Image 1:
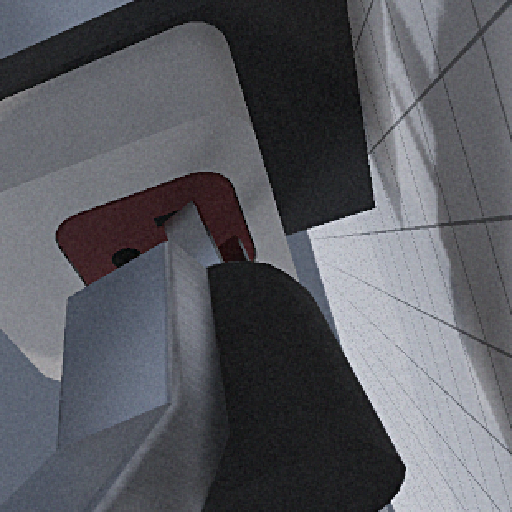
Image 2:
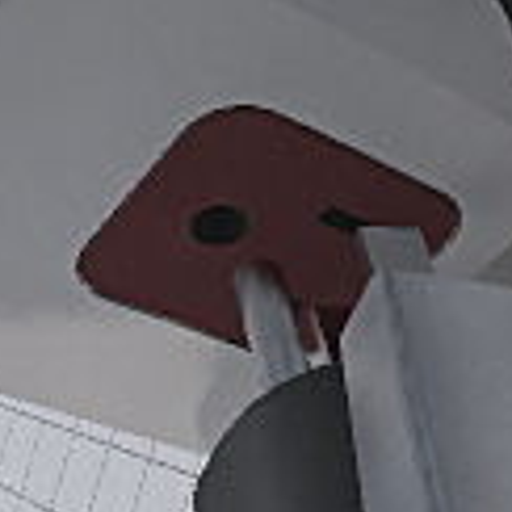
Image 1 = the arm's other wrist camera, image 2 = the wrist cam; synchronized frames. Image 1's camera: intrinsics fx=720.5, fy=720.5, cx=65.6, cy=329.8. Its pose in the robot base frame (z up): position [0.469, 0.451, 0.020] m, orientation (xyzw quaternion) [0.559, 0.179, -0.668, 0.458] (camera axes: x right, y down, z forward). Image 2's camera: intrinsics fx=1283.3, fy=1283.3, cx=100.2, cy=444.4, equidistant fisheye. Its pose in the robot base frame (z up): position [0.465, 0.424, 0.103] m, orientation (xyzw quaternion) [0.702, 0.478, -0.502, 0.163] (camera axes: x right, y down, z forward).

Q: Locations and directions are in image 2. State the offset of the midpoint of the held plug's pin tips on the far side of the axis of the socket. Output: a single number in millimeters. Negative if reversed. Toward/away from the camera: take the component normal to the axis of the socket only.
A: 1.4
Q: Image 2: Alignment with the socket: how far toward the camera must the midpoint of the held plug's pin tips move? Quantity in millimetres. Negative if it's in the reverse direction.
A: 1.4
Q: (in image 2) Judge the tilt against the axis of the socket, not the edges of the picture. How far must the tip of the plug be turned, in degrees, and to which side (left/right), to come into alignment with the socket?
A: 6 degrees, right
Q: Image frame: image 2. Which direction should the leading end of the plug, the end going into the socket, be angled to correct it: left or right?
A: right
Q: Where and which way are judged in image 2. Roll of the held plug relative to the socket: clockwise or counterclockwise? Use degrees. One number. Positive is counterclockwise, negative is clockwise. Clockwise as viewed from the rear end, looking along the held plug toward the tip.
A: 20
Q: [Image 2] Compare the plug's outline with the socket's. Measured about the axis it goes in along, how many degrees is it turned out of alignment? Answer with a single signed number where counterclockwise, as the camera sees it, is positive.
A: +20 degrees
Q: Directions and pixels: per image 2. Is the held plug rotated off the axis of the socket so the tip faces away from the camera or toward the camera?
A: Toward
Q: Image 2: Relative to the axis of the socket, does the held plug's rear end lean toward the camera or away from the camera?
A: Away
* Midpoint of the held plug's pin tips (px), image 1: (177, 248)
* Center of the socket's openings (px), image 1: (158, 248)
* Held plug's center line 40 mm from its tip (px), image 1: (259, 450)
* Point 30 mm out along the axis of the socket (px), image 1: (181, 395)
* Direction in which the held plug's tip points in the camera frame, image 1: [-0.19, -0.76, 0.62]
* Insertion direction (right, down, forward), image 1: [-0.04, -0.81, 0.58]
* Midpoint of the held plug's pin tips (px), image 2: (313, 270)
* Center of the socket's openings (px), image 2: (269, 246)
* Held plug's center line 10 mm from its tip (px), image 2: (340, 358)
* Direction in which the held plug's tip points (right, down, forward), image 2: [-0.17, -0.87, 0.47]
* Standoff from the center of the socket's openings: 2.7 mm
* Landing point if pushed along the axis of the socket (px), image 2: (309, 249)
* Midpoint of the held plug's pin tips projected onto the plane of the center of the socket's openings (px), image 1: (175, 236)
